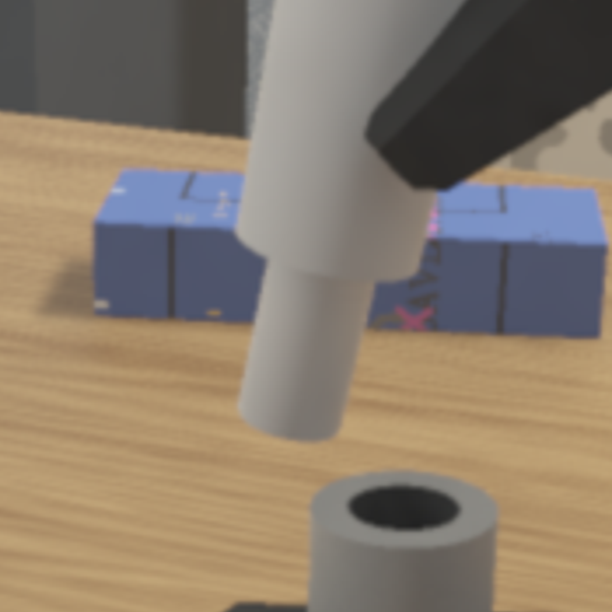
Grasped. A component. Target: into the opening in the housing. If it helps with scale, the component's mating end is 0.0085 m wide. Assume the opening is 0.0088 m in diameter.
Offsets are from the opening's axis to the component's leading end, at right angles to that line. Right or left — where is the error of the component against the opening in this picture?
Left
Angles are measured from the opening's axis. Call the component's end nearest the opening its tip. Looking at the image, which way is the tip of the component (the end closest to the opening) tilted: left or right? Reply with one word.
left
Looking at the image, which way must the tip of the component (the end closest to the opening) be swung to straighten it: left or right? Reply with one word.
right
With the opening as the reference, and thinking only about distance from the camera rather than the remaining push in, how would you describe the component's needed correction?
Closer to the camera
